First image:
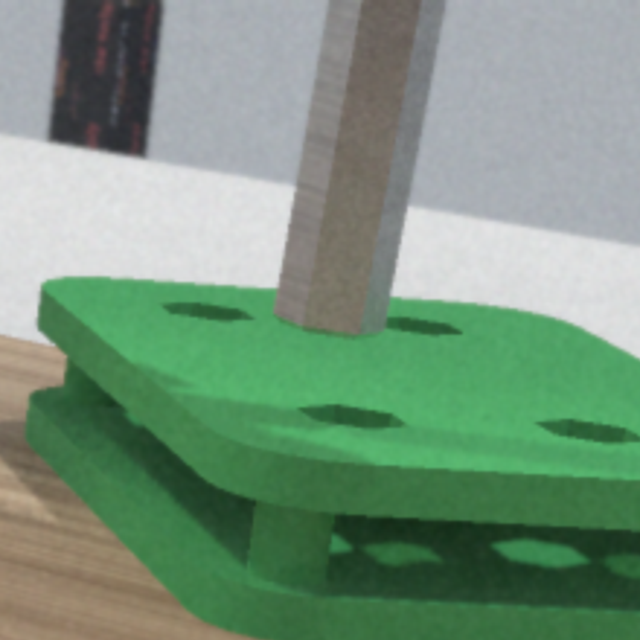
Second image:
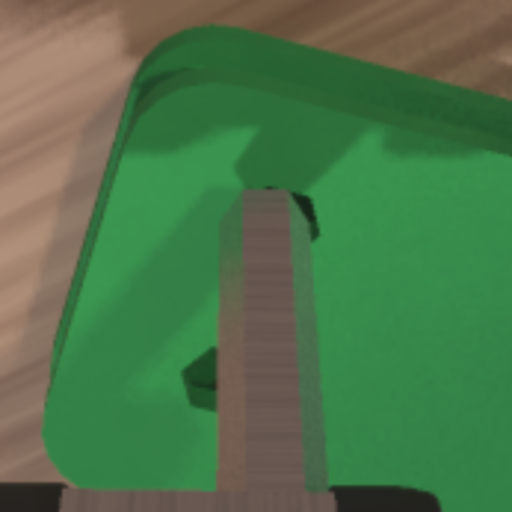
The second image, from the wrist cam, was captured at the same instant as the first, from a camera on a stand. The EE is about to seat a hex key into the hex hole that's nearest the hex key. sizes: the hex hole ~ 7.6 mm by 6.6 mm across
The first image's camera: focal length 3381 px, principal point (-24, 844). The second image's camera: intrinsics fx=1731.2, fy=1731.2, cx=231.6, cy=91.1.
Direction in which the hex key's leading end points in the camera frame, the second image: [0.00, -0.48, 0.88]
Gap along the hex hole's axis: 0.0060 m
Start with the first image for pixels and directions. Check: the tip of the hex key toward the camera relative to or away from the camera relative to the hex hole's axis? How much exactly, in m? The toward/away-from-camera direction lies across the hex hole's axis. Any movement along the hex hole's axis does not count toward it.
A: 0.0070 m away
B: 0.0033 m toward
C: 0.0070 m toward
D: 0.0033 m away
B
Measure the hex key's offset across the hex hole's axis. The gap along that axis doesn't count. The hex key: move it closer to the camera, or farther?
Farther
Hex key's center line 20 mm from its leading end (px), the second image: (269, 376)
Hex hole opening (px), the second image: (277, 224)
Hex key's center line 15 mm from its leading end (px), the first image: (371, 90)
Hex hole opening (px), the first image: (352, 416)
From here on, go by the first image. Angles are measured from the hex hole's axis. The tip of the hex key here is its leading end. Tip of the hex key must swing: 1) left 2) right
2
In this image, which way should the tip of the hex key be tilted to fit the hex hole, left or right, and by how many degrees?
Right, 3 degrees
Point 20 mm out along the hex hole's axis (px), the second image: (287, 362)
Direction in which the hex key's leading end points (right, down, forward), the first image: [-0.15, 0.94, 0.31]
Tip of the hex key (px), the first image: (327, 329)
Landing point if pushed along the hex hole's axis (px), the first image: (314, 421)
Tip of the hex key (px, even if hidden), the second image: (264, 220)
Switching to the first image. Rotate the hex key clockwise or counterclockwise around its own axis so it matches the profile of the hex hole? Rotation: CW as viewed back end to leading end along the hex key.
Clockwise
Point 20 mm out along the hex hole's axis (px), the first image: (397, 104)
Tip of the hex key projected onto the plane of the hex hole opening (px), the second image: (262, 183)
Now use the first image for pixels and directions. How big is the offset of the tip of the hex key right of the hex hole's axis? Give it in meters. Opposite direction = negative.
-0.0024
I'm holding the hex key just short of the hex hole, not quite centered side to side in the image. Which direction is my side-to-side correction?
Rightward.
